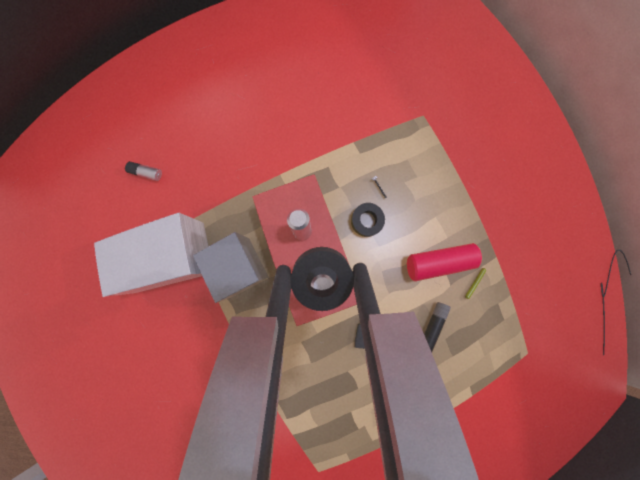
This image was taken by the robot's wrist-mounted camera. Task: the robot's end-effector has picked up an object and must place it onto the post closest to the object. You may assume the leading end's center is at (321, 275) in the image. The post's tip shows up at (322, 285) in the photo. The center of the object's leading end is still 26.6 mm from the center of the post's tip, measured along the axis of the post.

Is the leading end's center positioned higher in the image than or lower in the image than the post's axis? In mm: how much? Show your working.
Leading end at (321, 275), post at (322, 285)
Gap along the axis ≈ 26.6 mm
Pushed straight on, it lands at (321, 277)
Its miss has a component of 8.6 px toward the top of the picture
Scale that way ≈ 1.54 px/mm
Offset = 8.6 / 1.54 = 5.6 mm
So: higher, 5.6 mm
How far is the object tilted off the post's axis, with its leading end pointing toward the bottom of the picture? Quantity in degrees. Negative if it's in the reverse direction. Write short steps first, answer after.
Leading end at (321, 275)
10 mm back along its center line: (322, 281)
If it were straight, that would be at (321, 274)
The difference has a component of 6.3 px toward the bottom of the picture
At about 1.91 px/mm, that's 6.3 / 1.91 = 3.3 mm
Its rear end leans asin(3.3 / 10) = 19° that way, so its leading end points toward the top of the picture
So: -19
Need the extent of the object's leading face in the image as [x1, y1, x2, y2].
[292, 246, 350, 302]
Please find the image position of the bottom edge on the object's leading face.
(321, 302)
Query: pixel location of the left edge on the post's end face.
(313, 285)
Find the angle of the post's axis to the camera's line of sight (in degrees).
0 deg
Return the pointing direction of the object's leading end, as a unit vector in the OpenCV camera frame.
[-0.03, -0.17, 0.99]
